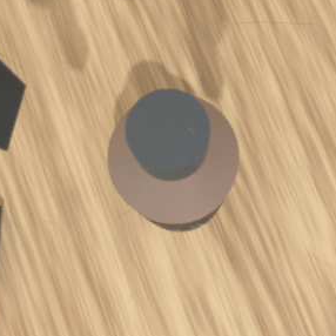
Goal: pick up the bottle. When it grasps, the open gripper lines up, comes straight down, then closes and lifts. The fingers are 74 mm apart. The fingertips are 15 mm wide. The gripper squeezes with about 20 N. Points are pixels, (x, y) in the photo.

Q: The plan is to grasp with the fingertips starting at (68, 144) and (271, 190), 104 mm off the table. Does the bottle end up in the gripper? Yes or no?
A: Yes
